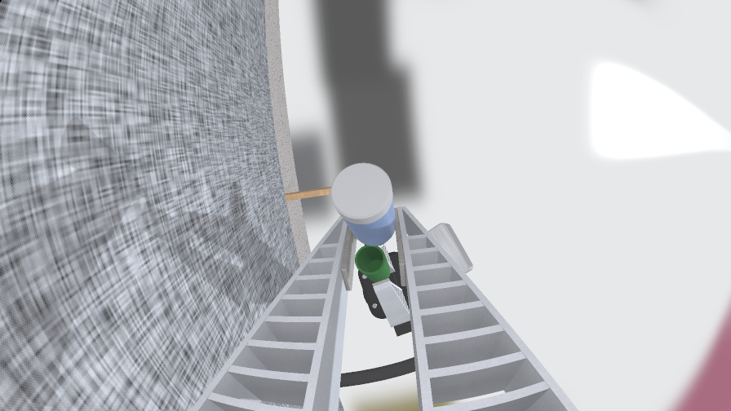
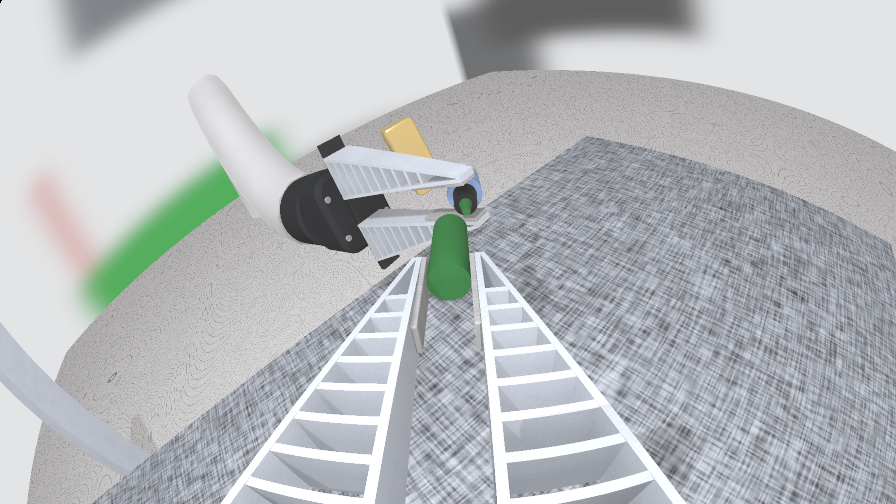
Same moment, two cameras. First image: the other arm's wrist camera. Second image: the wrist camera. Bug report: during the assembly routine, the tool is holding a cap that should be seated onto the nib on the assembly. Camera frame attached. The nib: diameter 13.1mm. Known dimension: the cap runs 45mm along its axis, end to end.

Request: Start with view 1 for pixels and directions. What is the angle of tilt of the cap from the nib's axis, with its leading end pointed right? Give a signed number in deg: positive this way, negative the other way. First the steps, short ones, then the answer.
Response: Leading end at (370, 259)
30 mm back along its center line: (376, 267)
If it were straight, that would be at (376, 267)
The difference has a component of 0.0 px right
At about 1.58 px/mm, that's 0.0 / 1.58 = 0.0 mm
Its tail end leans asin(0.0 / 30) = 0° that way
=> 0
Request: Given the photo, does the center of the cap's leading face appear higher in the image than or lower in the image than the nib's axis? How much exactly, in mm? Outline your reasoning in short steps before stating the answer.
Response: Leading end at (370, 259), nib at (379, 239)
Gap along the axis ≈ 0.2 mm
Pushed straight on, it lands at (370, 259)
Its miss has a component of 19.7 px down in the image
Scale that way ≈ 1.86 px/mm
Offset = 19.7 / 1.86 = 10.6 mm
=> Lower, 10.6 mm
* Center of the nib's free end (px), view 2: (466, 211)
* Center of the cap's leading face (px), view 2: (450, 229)
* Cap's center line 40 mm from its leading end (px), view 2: (449, 274)
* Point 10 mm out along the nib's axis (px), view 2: (467, 220)
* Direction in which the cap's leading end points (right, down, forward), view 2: [0.01, -0.49, 0.87]
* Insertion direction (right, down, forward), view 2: [0.01, -0.49, 0.87]
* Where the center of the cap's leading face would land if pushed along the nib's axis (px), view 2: (450, 229)
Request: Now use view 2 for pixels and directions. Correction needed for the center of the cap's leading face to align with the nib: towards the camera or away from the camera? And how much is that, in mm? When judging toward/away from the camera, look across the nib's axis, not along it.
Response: Towards, 8.9 mm
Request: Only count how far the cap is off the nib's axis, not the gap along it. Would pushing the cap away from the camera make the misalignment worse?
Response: Yes
